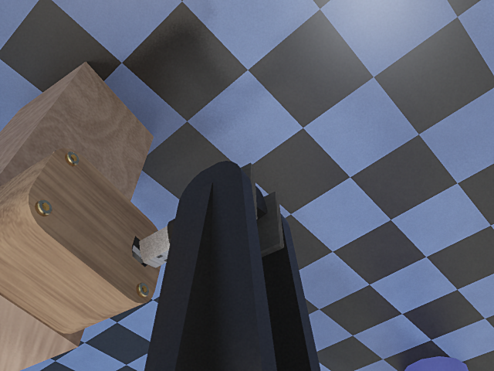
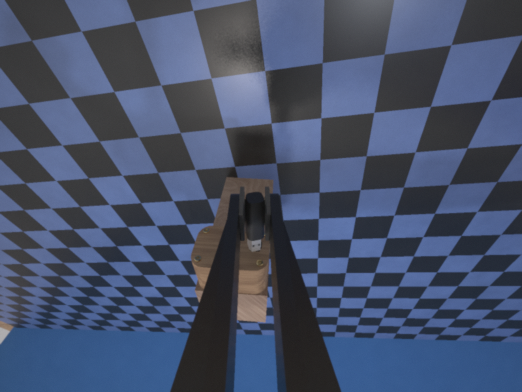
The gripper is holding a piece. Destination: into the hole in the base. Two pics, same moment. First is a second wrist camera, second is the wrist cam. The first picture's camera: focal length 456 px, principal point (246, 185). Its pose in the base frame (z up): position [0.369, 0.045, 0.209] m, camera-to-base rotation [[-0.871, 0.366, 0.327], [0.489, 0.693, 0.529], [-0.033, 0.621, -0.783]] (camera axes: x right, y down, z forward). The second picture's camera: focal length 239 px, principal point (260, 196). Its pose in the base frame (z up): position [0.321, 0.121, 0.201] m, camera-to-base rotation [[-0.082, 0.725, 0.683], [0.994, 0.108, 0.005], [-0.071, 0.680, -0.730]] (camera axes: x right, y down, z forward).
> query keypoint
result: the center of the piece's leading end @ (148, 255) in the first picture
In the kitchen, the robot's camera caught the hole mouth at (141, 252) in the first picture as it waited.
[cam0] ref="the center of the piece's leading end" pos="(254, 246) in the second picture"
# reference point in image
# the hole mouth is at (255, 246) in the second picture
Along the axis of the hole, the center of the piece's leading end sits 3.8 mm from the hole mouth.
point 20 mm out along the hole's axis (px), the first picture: (189, 229)
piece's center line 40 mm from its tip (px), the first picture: (253, 199)
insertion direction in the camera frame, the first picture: [-0.84, 0.41, 0.36]
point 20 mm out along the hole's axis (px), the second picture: (255, 227)
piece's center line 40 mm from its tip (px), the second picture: (254, 199)
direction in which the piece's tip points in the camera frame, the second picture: [-0.02, 0.78, 0.63]
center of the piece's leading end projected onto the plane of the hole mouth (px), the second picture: (254, 250)
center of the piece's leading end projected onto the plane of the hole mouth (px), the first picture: (139, 259)
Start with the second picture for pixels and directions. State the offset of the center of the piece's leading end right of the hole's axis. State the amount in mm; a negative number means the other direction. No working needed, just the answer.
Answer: -0.4
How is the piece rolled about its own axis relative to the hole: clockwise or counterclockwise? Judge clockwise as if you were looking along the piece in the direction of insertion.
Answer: counterclockwise
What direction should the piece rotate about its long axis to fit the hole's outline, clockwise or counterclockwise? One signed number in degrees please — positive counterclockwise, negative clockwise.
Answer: -20
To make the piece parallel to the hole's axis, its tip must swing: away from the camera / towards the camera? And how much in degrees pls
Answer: away, 4°
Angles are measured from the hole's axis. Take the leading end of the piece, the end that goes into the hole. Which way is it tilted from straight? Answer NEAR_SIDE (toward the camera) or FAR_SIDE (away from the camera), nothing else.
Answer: NEAR_SIDE
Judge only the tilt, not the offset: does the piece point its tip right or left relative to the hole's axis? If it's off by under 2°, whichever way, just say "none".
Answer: none
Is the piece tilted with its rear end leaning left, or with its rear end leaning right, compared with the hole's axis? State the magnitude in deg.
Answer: 0°
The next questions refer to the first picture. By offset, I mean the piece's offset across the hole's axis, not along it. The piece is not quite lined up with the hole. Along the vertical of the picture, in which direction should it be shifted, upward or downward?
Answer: Upward
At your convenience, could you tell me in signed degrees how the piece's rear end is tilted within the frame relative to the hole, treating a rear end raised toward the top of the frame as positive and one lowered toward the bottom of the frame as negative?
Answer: +2°
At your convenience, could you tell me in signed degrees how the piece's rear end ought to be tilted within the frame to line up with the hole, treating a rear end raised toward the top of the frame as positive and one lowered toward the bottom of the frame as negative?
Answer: -2°
